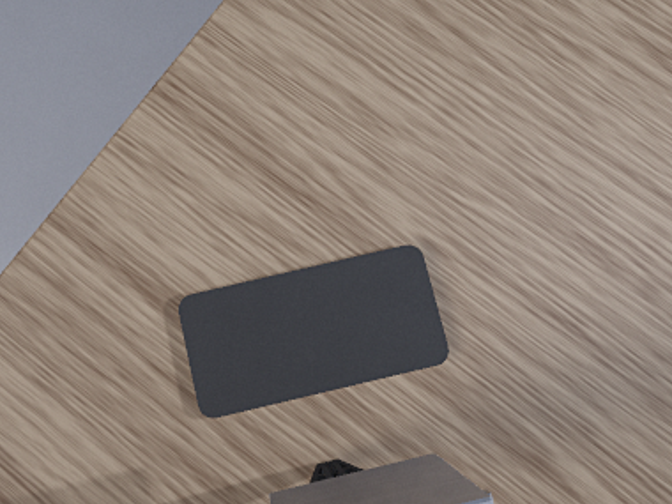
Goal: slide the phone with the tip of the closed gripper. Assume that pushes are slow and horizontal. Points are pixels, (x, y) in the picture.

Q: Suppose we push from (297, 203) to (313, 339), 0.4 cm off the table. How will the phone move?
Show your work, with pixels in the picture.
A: In the picture, it goes mostly down.
The center of mass is at (312, 329).
The push's line passes through the center of mass.
Pushing down, through the center of mass, slides it with almost no turn.
Answer: It slides along with almost no turn.
